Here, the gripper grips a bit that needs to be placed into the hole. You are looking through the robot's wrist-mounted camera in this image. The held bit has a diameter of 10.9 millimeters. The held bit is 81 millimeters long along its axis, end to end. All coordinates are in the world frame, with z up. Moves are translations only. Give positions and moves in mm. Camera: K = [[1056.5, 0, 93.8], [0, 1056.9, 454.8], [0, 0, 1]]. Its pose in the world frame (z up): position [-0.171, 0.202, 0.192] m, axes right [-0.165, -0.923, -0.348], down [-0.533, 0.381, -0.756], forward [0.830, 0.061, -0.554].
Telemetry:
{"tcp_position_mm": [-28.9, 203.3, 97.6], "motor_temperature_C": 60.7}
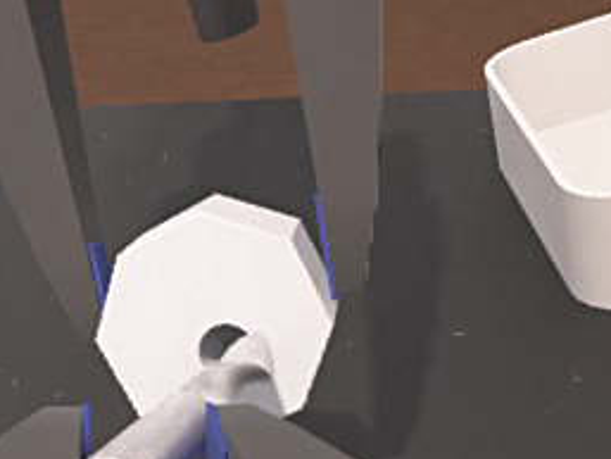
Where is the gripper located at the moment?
[-28.9, 203.3, 97.6]
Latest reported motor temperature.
60.7 C
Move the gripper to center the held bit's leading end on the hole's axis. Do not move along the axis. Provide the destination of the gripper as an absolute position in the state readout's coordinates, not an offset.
[-26.0, 209.1, 100.1]
